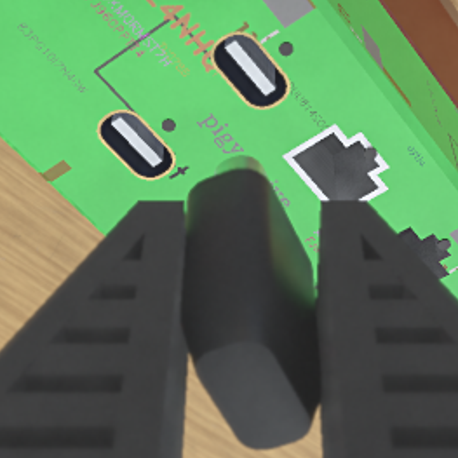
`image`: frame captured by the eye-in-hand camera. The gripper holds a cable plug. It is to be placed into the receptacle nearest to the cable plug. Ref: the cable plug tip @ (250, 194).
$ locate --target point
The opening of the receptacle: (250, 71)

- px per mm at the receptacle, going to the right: 7.2
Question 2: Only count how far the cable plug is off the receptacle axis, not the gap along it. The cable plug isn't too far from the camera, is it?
Yes, it is.
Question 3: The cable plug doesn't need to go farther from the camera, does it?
No, it doesn't.
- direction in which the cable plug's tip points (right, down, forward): [-0.01, -0.59, 0.81]
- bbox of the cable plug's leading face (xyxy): [214, 154, 285, 233]
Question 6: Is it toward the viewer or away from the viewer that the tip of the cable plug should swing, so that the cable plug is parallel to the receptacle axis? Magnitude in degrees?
toward, 1°
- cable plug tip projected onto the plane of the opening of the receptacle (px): (250, 80)
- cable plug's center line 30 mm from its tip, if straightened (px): (249, 379)
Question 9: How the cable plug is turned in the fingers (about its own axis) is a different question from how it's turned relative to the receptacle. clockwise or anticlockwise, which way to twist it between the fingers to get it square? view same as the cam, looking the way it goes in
clockwise
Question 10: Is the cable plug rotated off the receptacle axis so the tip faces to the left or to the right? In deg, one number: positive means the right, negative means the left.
-1
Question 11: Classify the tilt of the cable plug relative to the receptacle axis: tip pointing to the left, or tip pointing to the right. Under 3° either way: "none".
none
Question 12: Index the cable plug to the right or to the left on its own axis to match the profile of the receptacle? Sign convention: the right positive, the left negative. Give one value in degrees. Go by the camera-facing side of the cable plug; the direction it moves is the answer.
-13
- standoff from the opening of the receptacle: 27 mm
